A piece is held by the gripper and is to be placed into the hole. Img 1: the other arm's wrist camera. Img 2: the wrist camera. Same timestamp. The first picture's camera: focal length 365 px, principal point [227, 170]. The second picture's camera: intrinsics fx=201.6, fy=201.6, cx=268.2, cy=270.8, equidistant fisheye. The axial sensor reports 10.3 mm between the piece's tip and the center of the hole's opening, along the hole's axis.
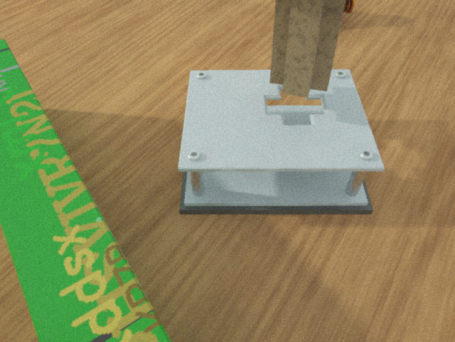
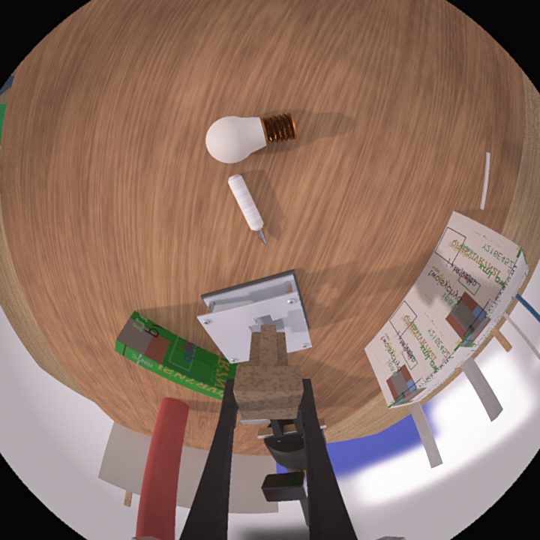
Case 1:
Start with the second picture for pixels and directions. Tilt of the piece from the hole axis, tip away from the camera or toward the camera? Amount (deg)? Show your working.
If it were straight, the piece would be seen about 49° from end-on
It's seen about 43° from end-on
Its rear end leans 49 - 43 = 6° toward the camera, so its tip points away from the camera
=> Away, 6 degrees

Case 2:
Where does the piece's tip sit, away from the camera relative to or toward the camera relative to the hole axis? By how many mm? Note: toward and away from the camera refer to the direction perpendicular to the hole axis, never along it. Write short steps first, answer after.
The second picture: tip at [268, 337], hole at [267, 328]
The first picture: tip at [299, 81], hole at [295, 104]
Let g be the gap along the axis, d the offset away from the second picture's camera, and s the offset to the right in the second picture
s ≈ 0.2 mm
In the second picture it looks 6.1 mm out along the axis: 0.72 g + 0.69 d = 6.1
In the first picture it looks 9.2 mm out along the axis: 0.78 g - 0.62 d - 0.04 s = 9.2
Solving: g = 10.3 mm, d = -1.9 mm
=> Toward, 1.9 mm

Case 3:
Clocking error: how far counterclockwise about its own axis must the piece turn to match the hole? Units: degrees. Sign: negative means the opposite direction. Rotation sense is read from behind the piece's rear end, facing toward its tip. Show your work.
Across its tip, its midline runs from [252, 337] to [284, 337]
Matched to the hole, that would run from [253, 340] to [284, 333]
So it's rolled about 17° clockwise
=> 17

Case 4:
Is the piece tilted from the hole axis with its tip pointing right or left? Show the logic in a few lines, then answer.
Tip at [268, 337]
50 mm back along its center line: [268, 401]
If it were straight, that would be at [271, 404]
The difference has a component of 2.8 px left
At about 1.93 px/mm, that's 2.8 / 1.93 = 1.5 mm
Its rear end leans asin(1.5 / 50) = 2° that way, so its tip points right
=> Right

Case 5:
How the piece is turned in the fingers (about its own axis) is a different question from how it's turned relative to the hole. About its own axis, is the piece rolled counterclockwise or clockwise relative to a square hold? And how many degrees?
0 degrees
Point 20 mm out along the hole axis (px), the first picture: [302, 62]
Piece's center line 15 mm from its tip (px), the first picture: [304, 44]
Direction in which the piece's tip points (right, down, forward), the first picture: [0.01, 0.72, 0.69]
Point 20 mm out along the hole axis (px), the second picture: [268, 349]
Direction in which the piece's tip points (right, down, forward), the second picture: [0.00, -0.41, 0.91]
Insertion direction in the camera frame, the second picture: [-0.03, -0.50, 0.87]
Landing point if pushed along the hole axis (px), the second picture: [267, 326]
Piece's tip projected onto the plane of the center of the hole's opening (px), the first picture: [296, 101]
